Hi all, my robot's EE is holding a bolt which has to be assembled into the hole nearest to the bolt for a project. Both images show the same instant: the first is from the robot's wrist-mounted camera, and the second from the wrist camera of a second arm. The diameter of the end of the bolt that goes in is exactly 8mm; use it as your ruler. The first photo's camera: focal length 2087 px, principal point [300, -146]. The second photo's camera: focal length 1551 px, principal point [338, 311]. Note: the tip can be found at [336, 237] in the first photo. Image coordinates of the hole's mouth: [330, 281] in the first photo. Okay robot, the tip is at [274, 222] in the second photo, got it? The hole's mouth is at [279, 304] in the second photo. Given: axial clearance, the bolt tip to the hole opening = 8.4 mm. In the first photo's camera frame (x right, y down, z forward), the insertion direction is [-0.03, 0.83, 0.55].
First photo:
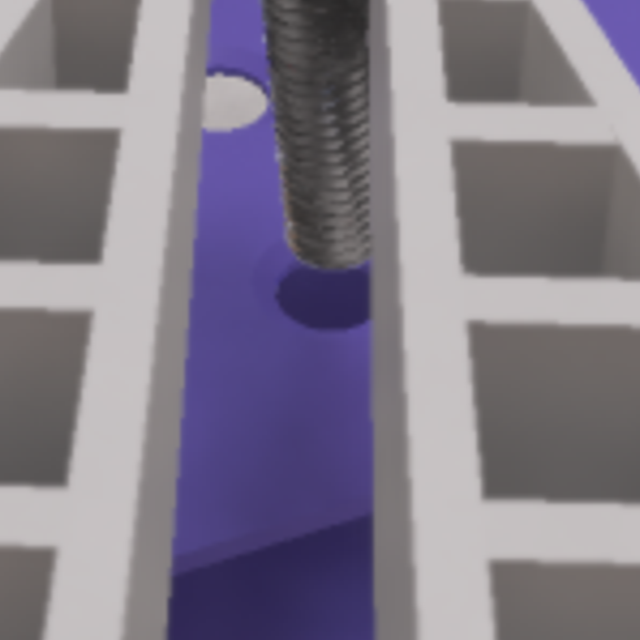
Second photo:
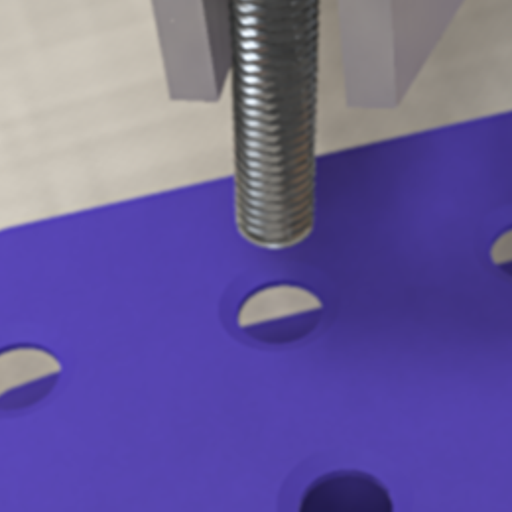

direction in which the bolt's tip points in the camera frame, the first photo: [0.07, 0.83, 0.55]
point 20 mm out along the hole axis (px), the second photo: [258, 160]
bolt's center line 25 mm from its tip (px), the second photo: [274, 22]
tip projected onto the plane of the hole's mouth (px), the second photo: [282, 279]
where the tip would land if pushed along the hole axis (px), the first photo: [332, 314]
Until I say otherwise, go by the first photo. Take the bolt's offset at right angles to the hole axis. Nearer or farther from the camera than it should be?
nearer
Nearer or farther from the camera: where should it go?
farther
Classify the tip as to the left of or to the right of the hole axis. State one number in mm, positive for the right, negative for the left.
0
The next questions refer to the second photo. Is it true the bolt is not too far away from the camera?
No
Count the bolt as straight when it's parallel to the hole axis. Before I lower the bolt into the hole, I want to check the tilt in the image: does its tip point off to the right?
No
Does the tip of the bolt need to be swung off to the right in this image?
Yes.
